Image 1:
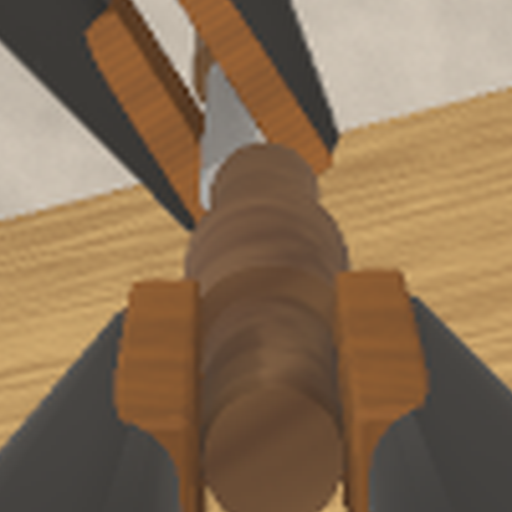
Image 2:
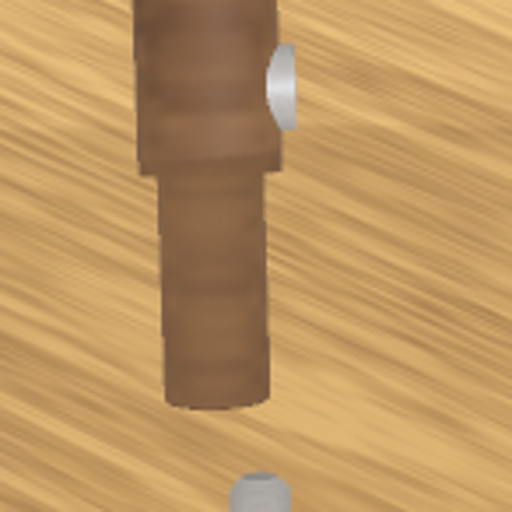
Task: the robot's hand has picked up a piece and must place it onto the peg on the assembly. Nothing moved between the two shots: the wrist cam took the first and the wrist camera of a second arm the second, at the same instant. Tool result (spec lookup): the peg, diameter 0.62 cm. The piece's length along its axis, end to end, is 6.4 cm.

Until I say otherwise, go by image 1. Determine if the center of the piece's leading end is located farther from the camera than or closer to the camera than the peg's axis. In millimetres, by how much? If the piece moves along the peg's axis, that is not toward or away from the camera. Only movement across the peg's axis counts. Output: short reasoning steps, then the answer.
Image 1: leading end at [264, 196], peg at [229, 195]
Image 2: leading end at [217, 399], peg at [259, 476]
Let g be the gap along the axis, d the offset away from image 1's camera, and s the offset to the right in image 1
s ≈ 3.4 mm
In image 1 it looks 0.1 mm out along the axis: 0.26 g + 0.96 d - 0.03 s = 0.1
In image 2 it looks 7.7 mm out along the axis: 0.97 g + 0.21 d + 0.13 s = 7.7
Solving: g = 7.9 mm, d = -1.9 mm
Answer: closer, 1.9 mm
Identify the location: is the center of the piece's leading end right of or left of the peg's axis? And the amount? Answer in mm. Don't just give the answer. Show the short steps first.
Leading end at [264, 196], peg at [229, 195]
Gap along the axis ≈ 7.9 mm
Pushed straight on, it lands at [263, 174]
Its miss has a component of 33.8 px right
Scale that way ≈ 9.99 px/mm
Offset = 33.8 / 9.99 = 3.4 mm
Answer: right, 3.4 mm
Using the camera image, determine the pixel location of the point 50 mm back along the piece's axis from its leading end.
[271, 384]
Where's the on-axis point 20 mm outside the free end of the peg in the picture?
[228, 255]
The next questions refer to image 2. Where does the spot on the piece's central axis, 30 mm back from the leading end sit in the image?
[207, 98]
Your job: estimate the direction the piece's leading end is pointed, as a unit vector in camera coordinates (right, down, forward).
[0.03, 1.00, 0.06]
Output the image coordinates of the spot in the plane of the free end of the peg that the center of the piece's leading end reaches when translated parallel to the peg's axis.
[220, 477]
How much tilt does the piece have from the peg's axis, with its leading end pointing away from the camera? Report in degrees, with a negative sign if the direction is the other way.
0
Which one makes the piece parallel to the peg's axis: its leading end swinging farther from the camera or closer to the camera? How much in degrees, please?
0°
